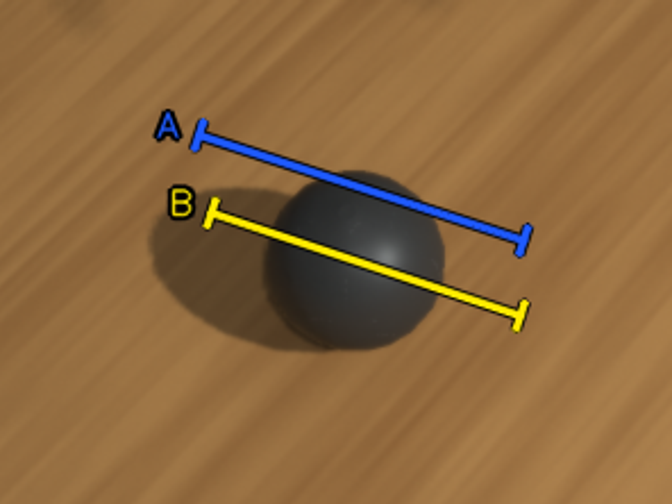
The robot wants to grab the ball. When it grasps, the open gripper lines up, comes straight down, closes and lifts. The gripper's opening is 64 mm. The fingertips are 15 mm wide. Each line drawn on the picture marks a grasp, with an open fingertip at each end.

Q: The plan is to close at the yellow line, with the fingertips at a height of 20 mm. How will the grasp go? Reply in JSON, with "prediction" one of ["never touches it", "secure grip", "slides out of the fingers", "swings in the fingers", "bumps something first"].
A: {"prediction": "secure grip"}
